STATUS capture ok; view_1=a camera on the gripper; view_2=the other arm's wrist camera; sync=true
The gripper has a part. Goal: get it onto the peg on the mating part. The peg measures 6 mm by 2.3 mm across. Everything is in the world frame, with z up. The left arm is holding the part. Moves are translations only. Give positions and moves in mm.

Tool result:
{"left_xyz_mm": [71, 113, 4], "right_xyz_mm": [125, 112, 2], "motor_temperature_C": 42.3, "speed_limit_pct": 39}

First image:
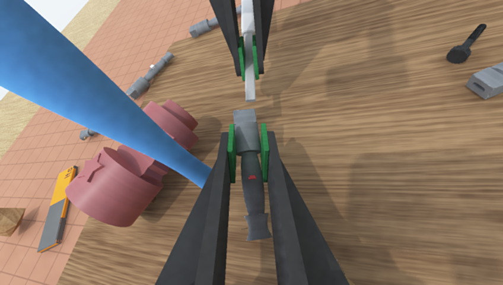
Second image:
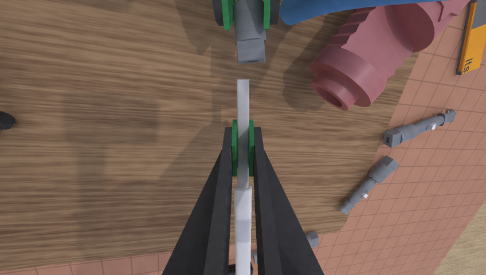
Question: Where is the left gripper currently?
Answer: [71, 113, 4]

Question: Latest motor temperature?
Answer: 42.3 C
